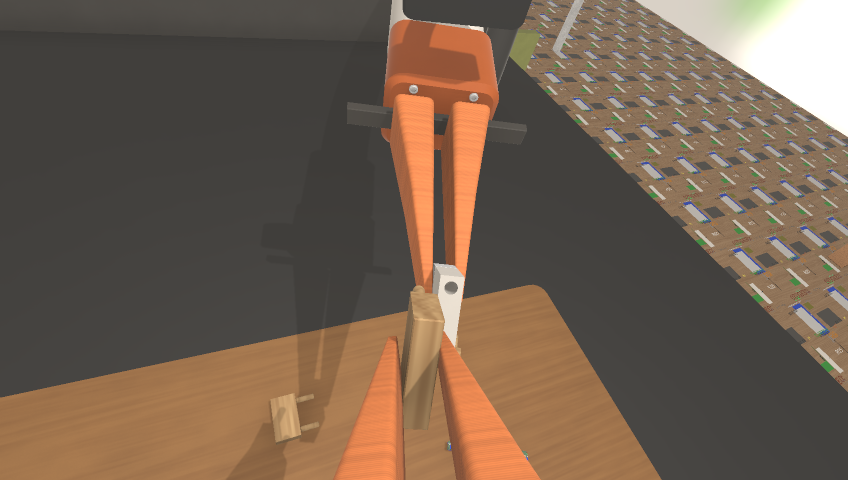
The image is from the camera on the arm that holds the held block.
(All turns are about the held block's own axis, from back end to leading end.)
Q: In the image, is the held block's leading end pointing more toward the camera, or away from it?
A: away

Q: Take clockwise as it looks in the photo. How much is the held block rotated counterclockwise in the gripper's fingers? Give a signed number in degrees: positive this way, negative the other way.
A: -12

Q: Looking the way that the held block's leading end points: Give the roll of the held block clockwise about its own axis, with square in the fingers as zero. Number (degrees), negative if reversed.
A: +12
